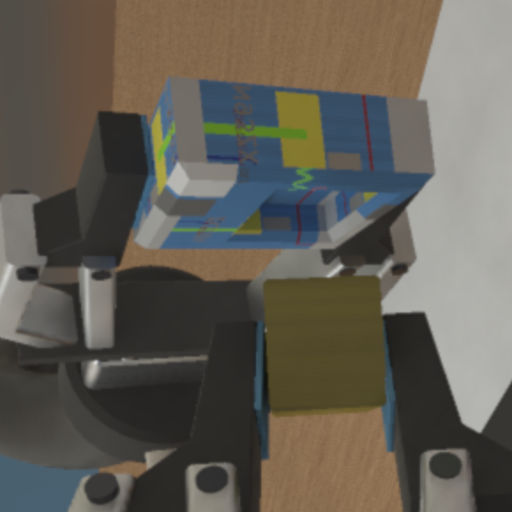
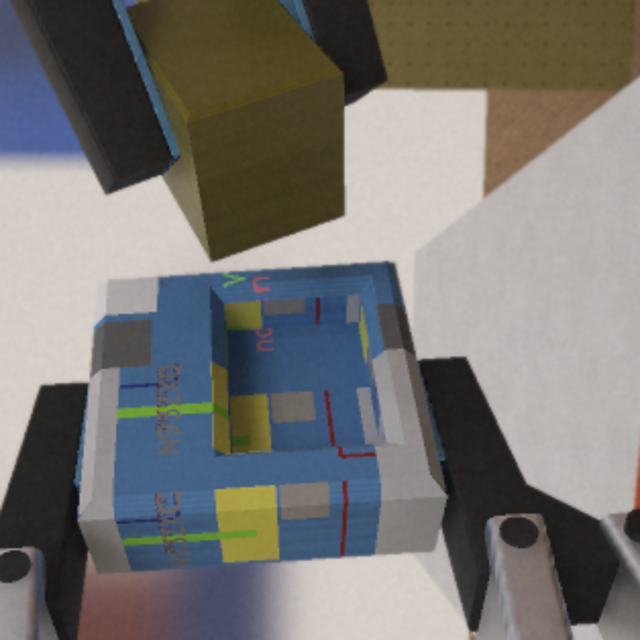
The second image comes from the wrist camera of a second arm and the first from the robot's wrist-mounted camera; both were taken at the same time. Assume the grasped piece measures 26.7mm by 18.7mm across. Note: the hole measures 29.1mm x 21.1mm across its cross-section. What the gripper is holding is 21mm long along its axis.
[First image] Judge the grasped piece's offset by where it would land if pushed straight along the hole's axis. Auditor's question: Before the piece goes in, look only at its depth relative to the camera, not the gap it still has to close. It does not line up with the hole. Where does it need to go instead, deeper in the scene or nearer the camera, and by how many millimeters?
Deeper in the scene, 17 mm
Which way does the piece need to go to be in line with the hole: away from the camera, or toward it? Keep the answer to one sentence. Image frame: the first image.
It needs to go away from the camera.
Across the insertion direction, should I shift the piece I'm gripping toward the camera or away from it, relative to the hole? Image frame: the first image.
I should shift it away from the camera.
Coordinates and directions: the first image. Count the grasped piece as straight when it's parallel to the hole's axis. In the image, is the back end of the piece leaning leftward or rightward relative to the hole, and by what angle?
Leftward, 3°
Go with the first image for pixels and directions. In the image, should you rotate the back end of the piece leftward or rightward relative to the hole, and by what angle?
Rightward, 3°
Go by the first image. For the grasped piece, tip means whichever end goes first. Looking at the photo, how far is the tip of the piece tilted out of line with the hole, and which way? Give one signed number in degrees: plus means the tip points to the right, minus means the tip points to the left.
3°
